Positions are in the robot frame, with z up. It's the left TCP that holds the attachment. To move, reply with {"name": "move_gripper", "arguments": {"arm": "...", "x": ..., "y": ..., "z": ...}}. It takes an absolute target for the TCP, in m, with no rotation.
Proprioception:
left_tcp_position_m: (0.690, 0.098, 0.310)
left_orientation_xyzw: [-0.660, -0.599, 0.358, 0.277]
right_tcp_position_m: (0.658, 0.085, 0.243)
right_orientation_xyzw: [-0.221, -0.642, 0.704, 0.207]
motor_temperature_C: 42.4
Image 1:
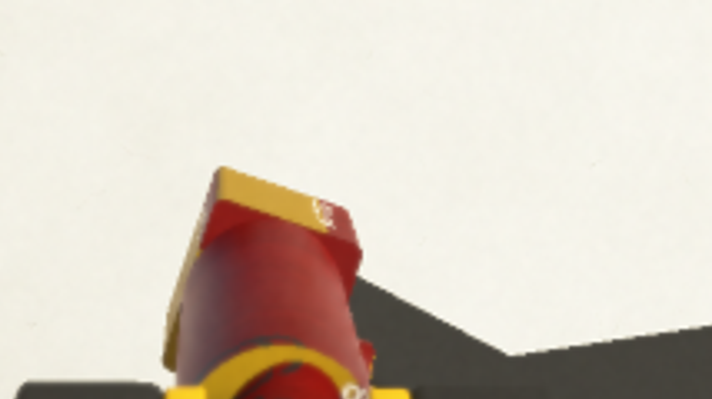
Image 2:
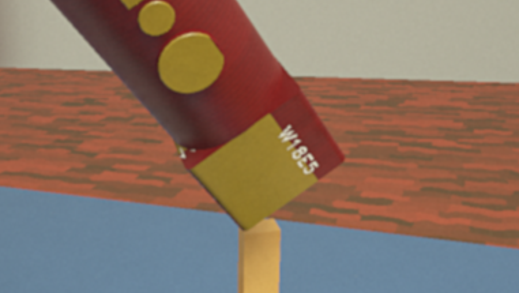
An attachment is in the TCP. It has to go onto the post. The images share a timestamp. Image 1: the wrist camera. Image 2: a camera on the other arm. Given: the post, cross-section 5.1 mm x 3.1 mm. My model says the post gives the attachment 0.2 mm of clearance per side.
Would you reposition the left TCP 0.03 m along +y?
{"name": "move_gripper", "arguments": {"arm": "left", "x": 0.690, "y": 0.128, "z": 0.310}}
